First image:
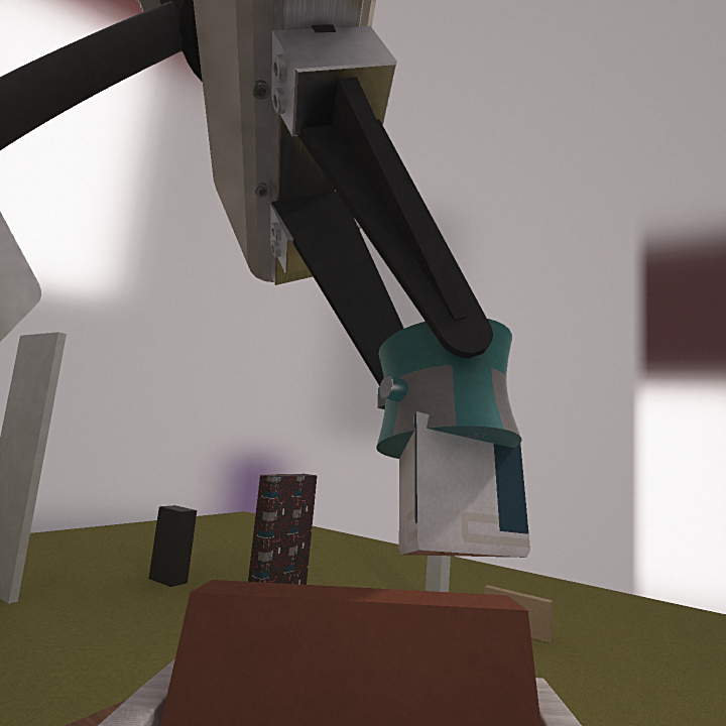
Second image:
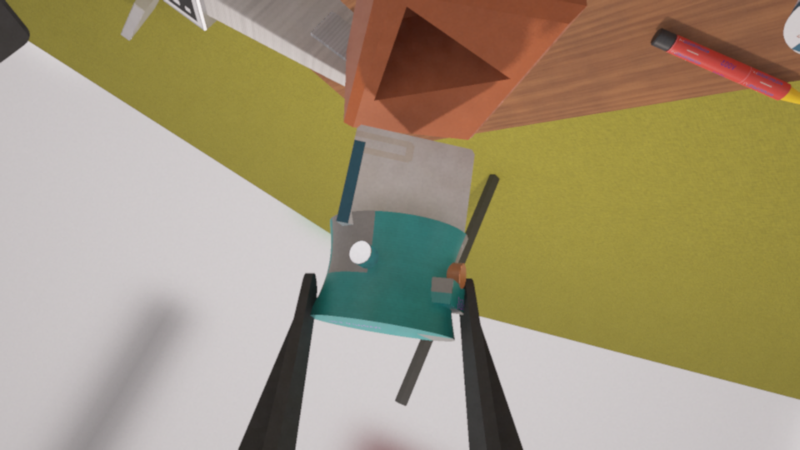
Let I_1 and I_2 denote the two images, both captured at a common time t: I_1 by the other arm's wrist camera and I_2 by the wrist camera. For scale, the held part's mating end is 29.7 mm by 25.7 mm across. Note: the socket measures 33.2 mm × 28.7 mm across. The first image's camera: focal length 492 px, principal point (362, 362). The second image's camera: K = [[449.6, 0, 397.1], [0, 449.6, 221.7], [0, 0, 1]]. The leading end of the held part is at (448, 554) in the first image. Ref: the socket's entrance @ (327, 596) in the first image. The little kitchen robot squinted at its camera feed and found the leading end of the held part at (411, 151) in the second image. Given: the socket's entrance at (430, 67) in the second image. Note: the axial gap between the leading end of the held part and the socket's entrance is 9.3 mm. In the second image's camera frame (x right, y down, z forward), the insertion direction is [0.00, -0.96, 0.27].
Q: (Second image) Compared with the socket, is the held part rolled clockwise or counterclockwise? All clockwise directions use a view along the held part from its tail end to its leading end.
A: Counterclockwise
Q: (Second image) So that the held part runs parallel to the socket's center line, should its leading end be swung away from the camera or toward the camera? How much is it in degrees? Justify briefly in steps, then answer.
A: If it were straight, the held part would be seen about 66° from end-on
It's seen about 63° from end-on
Its tail end leans 66 - 63 = 3° toward the camera, so its leading end points away from the camera
Answer: 3° toward
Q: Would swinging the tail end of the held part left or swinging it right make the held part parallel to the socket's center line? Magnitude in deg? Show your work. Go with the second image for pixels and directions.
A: Leading end at (411, 151)
30 mm back along its center line: (391, 260)
If it were straight, that would be at (412, 263)
The difference has a component of 19.9 px left
At about 4.07 px/mm, that's 19.9 / 4.07 = 4.9 mm
Its tail end leans asin(4.9 / 30) = 9° that way, so its leading end points right
Answer: 9° right
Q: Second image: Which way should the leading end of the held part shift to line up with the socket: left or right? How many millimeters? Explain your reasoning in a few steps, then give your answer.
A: Leading end at (411, 151), socket at (430, 67)
Gap along the axis ≈ 9.3 mm
Pushed straight in, it lands at (411, 119)
Its miss has a component of 19.5 px left
Scale that way ≈ 4.09 px/mm
Offset = 19.5 / 4.09 = 4.8 mm
Answer: 4.8 mm right
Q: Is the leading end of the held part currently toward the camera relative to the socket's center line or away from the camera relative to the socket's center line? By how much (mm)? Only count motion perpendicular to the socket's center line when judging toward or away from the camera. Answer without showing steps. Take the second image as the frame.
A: 23.5 mm away
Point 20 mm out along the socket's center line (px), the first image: (336, 495)
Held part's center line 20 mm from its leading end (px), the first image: (445, 457)
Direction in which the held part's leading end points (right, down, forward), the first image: [-0.04, 0.92, -0.39]
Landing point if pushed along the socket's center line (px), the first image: (450, 604)
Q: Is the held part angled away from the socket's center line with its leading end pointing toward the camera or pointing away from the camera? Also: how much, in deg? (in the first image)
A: 10° away
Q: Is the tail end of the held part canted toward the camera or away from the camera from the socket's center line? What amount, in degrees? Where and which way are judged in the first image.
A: 10° toward
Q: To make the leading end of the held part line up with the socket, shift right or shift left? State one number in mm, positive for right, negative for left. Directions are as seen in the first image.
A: -23.9
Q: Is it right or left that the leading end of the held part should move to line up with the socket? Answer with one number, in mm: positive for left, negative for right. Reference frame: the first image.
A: 23.9
